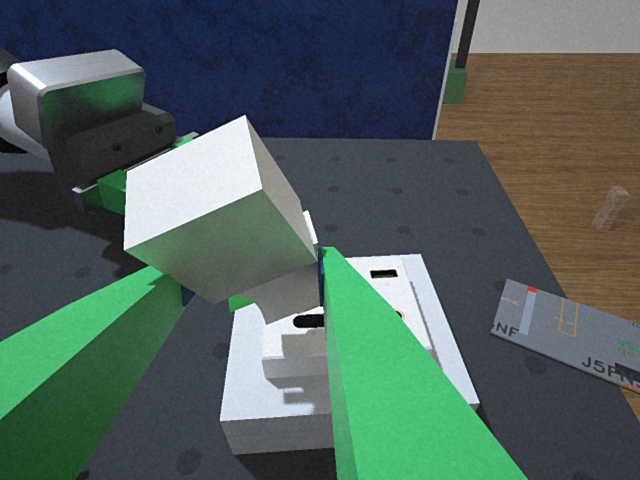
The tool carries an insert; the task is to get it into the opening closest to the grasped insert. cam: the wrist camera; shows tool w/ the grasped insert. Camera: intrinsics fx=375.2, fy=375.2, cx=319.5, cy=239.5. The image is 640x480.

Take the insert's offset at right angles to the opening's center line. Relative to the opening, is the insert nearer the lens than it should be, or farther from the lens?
Nearer
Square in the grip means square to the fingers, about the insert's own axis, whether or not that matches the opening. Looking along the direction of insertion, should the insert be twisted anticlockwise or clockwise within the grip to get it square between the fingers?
clockwise
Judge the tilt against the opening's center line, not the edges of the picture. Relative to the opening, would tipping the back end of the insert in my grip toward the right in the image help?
Yes
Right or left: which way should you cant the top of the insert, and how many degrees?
Right, 19 degrees
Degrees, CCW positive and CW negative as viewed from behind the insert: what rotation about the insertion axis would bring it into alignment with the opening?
-8°
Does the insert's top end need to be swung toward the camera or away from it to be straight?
The top end needs to be swung away from the camera.
